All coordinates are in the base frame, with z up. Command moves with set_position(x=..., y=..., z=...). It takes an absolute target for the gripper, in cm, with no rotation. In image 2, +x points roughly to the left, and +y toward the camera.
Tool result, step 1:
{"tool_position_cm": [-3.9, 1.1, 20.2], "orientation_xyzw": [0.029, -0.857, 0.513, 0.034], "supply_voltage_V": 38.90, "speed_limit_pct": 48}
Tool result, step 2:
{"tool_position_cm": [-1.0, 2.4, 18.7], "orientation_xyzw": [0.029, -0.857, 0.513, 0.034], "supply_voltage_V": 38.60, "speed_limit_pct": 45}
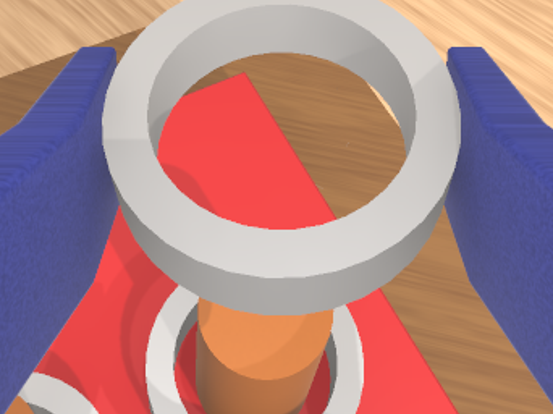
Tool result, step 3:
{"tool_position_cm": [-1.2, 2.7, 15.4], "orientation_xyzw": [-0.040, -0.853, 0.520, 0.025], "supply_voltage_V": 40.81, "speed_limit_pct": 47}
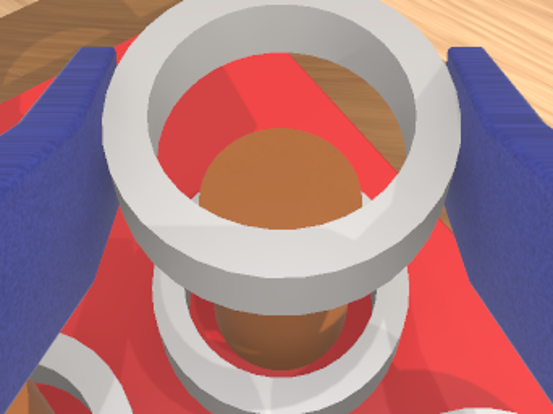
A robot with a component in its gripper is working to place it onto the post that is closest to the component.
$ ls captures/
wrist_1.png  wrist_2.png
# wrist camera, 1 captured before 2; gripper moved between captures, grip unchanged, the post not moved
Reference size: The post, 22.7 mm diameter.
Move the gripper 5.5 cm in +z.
set_position(x=-1.2, y=2.7, z=20.9)
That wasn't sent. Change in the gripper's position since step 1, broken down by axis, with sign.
[2.7, 1.6, -4.8]
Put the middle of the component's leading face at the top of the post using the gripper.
set_position(x=-1.2, y=2.6, z=14.0)
